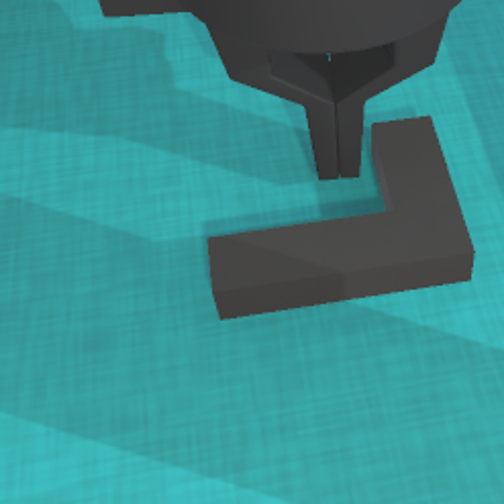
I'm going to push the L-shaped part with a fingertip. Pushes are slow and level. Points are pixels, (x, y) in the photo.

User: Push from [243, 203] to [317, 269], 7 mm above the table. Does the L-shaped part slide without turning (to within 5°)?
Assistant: No
